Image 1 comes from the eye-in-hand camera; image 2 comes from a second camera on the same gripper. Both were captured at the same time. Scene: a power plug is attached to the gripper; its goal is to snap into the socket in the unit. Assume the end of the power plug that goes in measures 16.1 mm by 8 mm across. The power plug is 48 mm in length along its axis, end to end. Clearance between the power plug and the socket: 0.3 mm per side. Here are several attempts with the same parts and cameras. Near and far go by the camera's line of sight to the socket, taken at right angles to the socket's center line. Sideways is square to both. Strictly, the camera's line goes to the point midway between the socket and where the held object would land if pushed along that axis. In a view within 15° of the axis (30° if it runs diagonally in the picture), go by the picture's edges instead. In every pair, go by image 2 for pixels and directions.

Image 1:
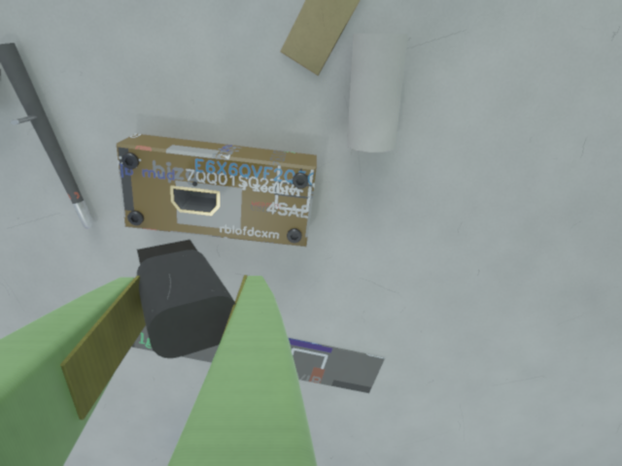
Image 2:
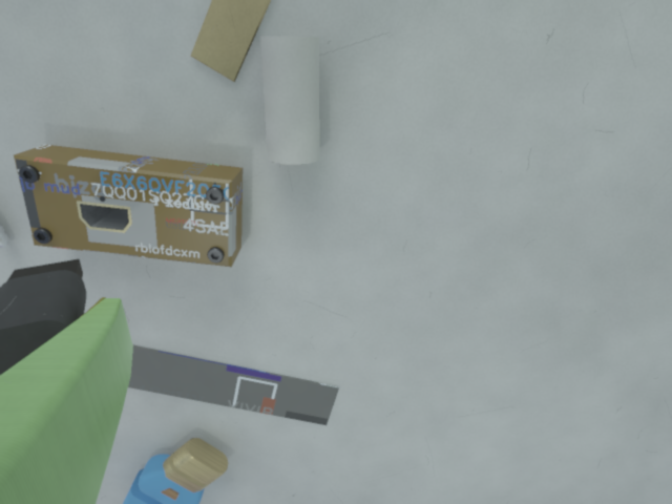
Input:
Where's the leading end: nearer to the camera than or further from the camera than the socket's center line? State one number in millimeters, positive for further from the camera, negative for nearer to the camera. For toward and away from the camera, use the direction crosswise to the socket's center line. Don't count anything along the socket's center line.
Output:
+4
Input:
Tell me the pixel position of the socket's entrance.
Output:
(105, 217)
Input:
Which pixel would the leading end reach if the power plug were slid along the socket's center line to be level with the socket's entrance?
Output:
(106, 232)

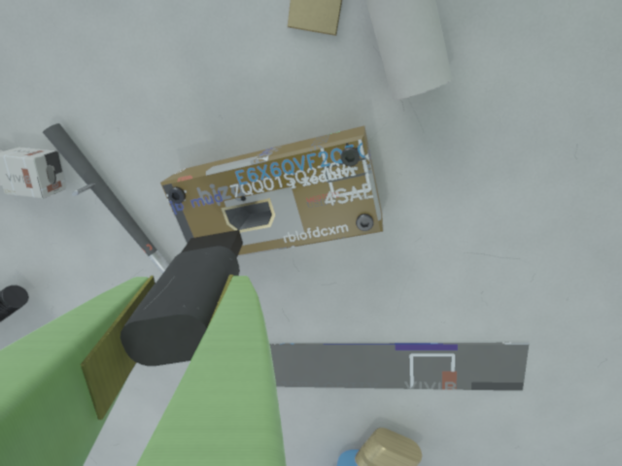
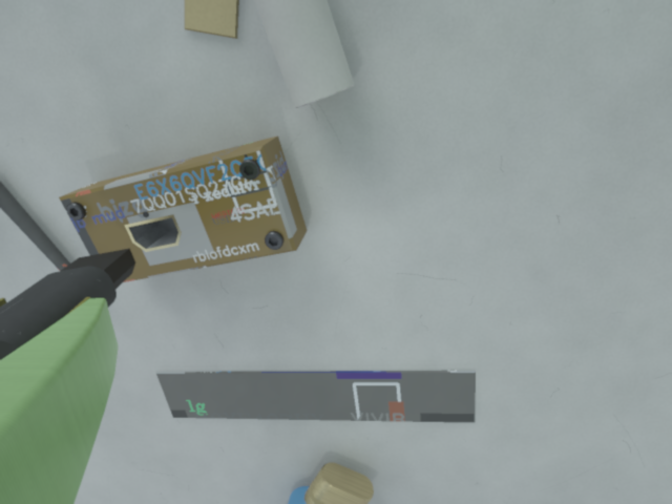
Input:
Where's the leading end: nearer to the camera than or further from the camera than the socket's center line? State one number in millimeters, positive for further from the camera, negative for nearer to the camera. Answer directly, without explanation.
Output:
+7
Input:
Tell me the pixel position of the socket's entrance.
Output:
(155, 234)
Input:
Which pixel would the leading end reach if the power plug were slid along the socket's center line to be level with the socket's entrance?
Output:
(141, 242)

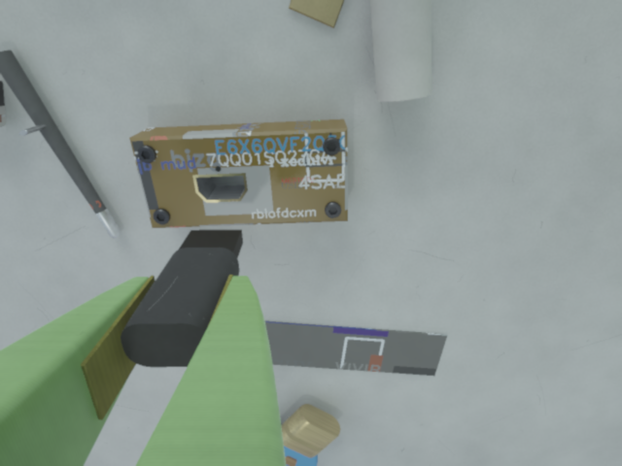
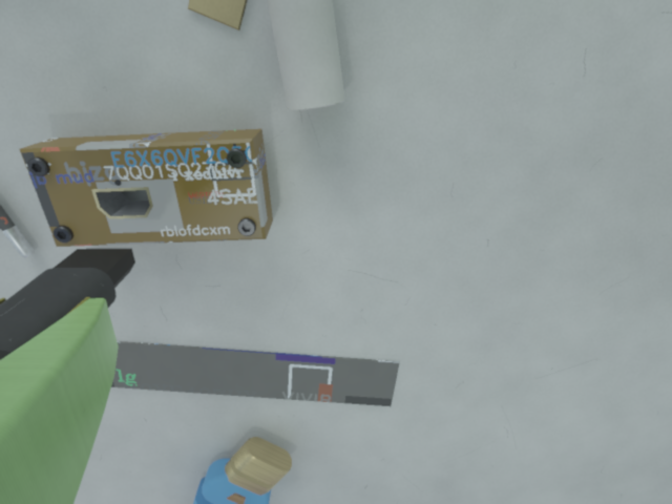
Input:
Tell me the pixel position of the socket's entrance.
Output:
(124, 203)
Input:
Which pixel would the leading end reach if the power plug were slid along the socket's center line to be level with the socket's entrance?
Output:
(137, 232)
